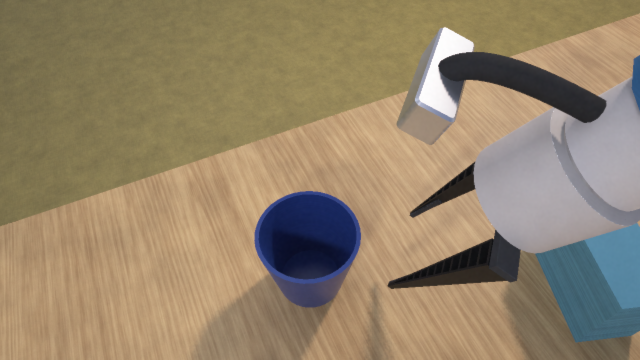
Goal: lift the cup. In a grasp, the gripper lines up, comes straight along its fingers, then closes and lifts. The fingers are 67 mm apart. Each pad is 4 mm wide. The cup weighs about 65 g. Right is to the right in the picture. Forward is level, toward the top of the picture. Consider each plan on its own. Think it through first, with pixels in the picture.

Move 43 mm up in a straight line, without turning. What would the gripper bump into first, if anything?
Path of the gripper's tip: (401, 248) to (408, 220)
Height above the table: 52 mm to 96 mm
Nothing is in the way.
Answer: Nothing

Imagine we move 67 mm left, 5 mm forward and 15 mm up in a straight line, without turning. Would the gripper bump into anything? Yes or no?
Path of the gripper's tip: (401, 248) to (322, 234)
Height above the table: 52 mm to 67 mm
After 39 mm, a finger hits the cup at (342, 274).
Answer: Yes
